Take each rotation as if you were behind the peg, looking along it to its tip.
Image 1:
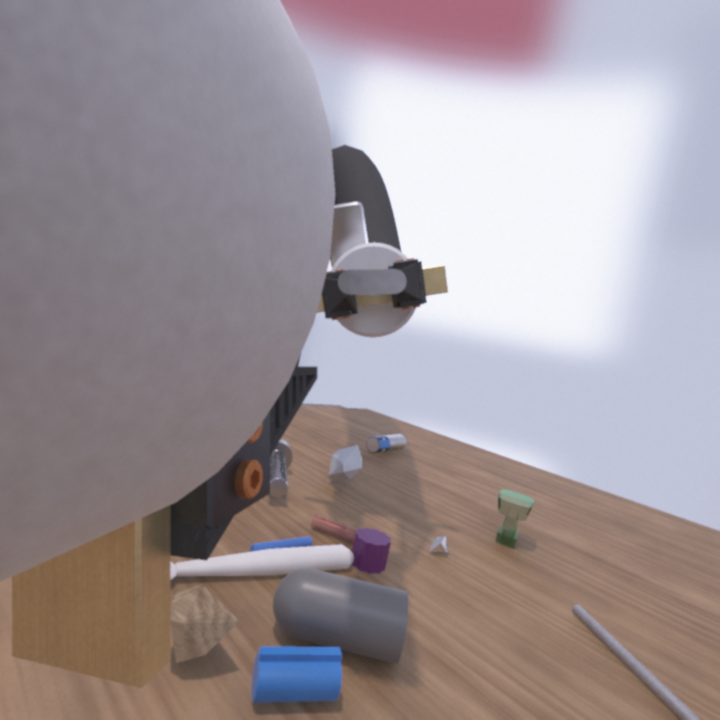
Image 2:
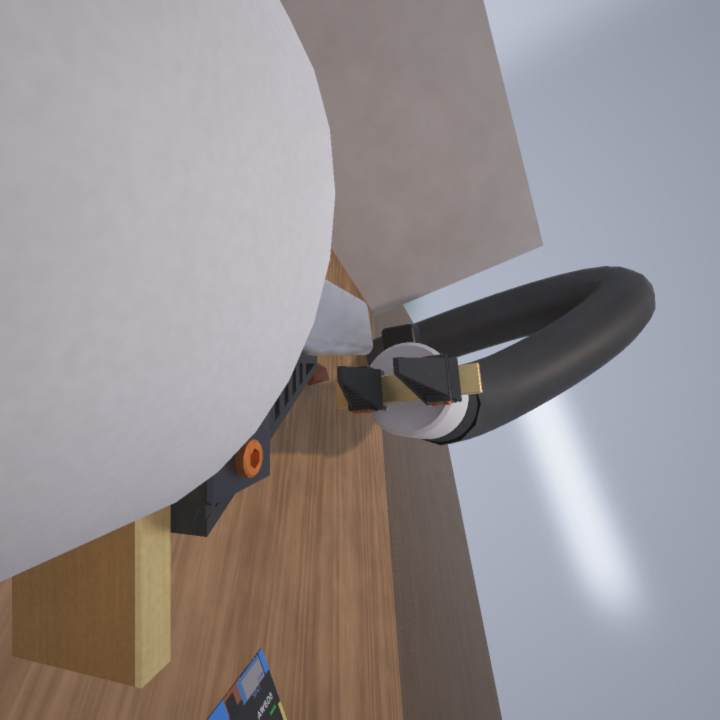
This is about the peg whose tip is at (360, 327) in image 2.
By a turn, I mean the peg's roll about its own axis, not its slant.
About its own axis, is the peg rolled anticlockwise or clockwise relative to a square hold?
anticlockwise
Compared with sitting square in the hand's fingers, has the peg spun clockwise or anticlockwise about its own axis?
anticlockwise
